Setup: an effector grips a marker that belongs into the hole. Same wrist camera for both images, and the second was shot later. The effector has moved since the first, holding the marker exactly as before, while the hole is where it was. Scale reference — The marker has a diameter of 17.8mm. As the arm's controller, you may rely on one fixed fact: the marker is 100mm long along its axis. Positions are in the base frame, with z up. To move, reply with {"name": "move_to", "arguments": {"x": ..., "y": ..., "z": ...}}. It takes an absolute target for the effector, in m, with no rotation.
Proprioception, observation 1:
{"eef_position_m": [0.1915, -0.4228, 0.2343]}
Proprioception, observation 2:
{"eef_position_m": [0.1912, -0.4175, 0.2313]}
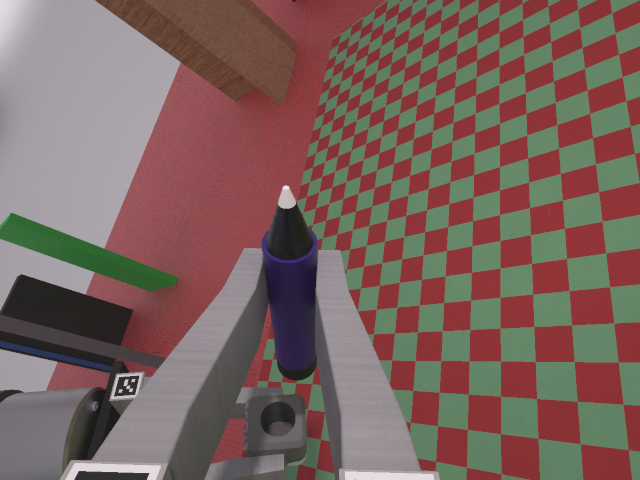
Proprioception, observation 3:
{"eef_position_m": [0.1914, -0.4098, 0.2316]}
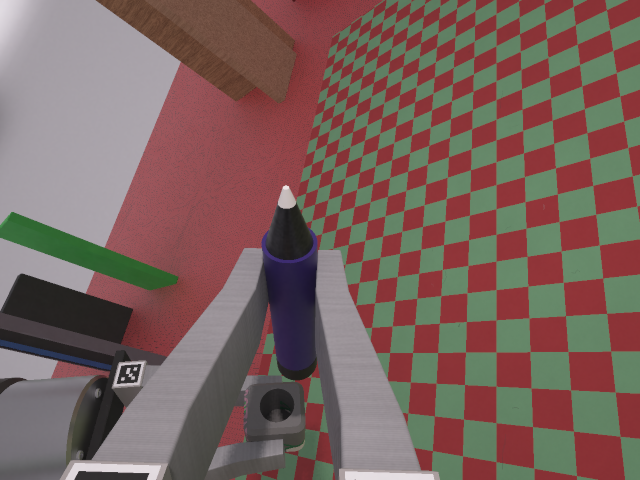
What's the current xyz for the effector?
[0.1914, -0.4098, 0.2316]
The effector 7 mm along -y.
{"name": "move_to", "arguments": {"x": 0.1914, "y": -0.4168, "z": 0.2316}}
